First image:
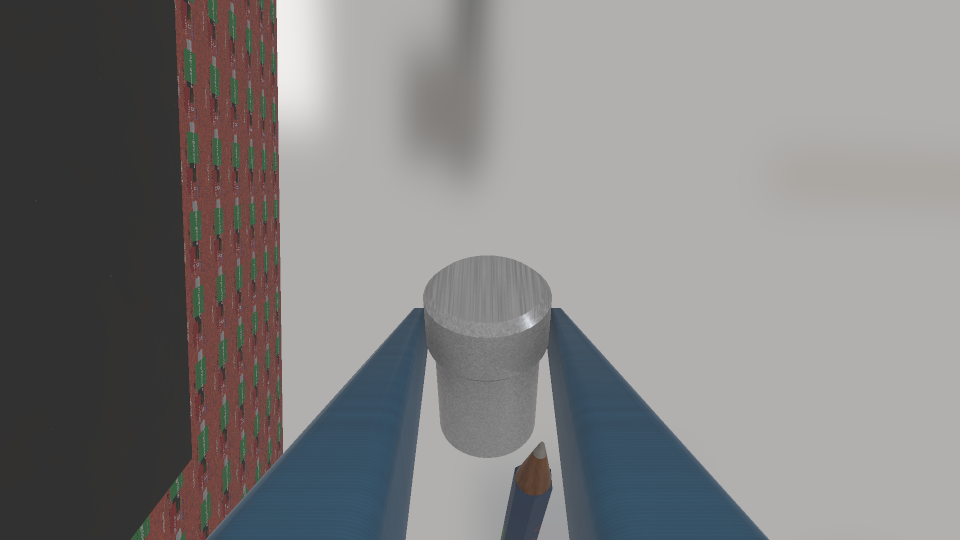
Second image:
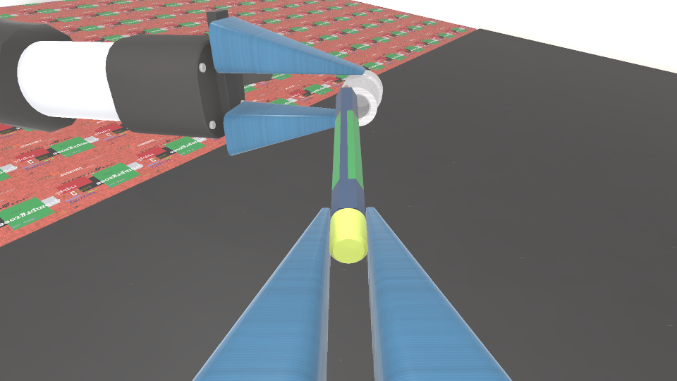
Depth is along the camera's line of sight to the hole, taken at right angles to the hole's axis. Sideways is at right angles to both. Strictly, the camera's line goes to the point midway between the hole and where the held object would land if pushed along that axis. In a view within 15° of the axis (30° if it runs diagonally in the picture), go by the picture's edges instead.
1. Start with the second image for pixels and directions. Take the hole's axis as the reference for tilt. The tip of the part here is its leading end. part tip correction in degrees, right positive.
8
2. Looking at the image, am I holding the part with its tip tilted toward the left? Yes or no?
Yes
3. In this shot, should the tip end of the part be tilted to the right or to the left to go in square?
It should be tilted to the right.
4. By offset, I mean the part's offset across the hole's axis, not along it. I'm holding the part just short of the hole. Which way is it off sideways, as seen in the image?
Left.
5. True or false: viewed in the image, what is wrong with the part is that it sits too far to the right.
False
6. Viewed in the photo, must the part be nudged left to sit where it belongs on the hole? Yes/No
No
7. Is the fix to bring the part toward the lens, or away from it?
Away from the lens, 9 mm.
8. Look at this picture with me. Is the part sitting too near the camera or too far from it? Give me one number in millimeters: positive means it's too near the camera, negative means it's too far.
+9 mm
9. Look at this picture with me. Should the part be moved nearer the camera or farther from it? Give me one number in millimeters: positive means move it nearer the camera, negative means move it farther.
-9 mm
